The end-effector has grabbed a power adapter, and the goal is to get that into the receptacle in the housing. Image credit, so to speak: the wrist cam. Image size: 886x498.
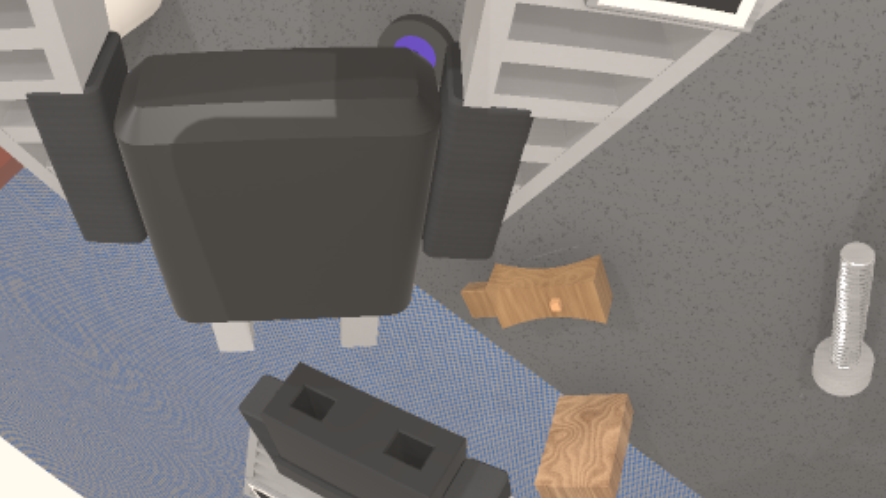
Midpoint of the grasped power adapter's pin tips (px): (297, 340)
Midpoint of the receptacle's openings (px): (359, 425)
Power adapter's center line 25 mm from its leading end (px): (290, 263)
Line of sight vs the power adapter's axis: 28°
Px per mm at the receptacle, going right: 5.2
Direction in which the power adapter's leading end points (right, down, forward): [-0.10, 0.54, 0.83]
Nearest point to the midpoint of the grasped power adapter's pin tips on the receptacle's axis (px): (346, 380)
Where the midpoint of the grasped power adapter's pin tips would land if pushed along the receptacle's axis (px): (313, 388)

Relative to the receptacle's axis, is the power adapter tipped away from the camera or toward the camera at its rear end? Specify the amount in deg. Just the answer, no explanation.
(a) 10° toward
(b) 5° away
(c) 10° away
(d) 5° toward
a

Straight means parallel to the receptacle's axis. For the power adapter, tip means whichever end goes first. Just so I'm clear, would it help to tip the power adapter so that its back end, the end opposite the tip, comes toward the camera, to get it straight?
No

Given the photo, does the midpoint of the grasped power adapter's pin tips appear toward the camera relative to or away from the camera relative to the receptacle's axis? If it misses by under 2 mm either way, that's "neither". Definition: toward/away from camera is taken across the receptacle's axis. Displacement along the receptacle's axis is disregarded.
Away

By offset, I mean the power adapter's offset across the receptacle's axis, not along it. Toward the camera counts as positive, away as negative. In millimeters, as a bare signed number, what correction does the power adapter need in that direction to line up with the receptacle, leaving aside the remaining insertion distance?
11

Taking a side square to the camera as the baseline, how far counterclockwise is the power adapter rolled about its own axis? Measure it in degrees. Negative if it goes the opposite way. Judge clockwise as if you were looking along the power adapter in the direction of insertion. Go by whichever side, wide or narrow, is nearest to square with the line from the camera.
-4

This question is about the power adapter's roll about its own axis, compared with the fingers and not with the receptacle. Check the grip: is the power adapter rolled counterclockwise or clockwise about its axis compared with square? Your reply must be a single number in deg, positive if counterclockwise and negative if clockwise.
+6

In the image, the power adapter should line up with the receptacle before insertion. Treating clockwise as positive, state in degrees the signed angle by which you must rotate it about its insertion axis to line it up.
+36°

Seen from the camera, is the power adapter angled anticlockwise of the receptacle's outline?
Yes
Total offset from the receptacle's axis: 13 mm
